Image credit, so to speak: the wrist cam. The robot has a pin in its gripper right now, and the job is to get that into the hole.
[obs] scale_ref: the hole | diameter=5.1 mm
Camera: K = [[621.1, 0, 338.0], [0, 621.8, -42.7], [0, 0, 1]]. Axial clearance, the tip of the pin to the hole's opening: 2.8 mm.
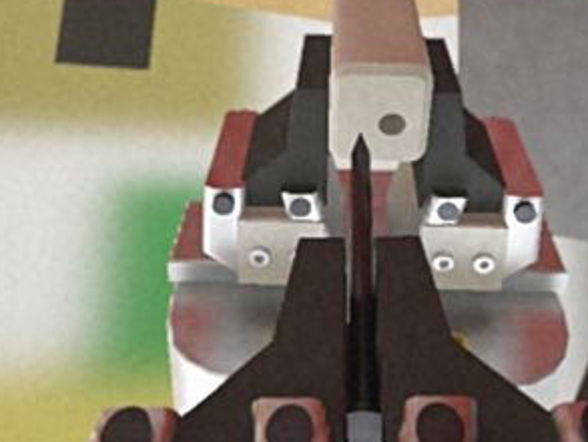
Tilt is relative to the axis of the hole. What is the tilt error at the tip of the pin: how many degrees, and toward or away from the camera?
4° toward the camera

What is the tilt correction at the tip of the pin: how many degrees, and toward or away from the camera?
4° away from the camera

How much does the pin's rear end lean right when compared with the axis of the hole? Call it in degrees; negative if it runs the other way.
-1

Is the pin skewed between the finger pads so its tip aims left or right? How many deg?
1 degree right
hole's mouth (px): (392, 124)
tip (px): (360, 133)
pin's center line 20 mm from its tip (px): (361, 228)
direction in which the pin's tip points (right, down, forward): [0.02, -0.46, 0.89]
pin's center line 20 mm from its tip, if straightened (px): (363, 222)
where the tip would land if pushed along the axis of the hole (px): (360, 122)
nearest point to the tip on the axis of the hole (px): (393, 134)
